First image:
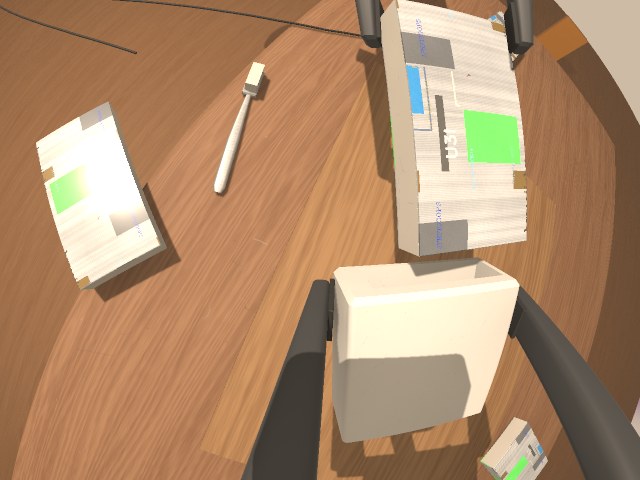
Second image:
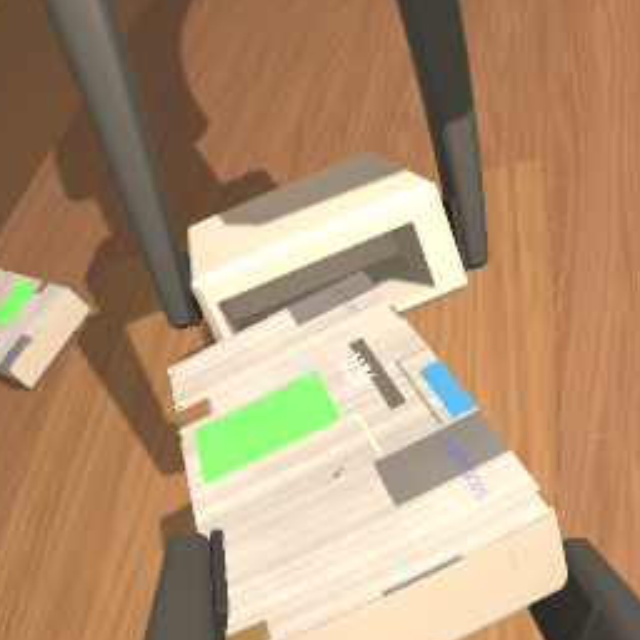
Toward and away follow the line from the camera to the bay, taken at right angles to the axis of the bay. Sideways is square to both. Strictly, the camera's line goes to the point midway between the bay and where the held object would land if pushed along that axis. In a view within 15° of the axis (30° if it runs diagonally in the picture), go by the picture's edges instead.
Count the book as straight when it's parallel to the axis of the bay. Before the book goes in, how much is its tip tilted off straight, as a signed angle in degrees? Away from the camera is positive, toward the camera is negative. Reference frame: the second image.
-7.0°

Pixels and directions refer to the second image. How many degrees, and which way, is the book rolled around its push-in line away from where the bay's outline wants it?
3.2° counterclockwise.

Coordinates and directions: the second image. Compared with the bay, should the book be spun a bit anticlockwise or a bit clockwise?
clockwise

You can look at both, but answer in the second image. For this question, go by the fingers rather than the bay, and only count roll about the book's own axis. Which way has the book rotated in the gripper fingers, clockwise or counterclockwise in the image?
Counterclockwise

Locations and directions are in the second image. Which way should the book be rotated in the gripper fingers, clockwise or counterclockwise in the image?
Clockwise

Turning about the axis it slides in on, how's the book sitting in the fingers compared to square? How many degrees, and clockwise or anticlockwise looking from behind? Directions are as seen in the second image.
29.7 degrees anticlockwise

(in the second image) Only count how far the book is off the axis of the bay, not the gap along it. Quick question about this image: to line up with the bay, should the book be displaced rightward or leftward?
It should be displaced rightward.

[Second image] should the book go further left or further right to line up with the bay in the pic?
further right

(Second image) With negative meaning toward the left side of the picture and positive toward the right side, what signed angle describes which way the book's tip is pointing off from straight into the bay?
-2.6°

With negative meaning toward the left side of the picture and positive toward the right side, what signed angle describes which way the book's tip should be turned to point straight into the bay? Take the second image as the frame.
+2.6°

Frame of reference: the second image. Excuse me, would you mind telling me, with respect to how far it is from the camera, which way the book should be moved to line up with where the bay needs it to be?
Nearer the camera
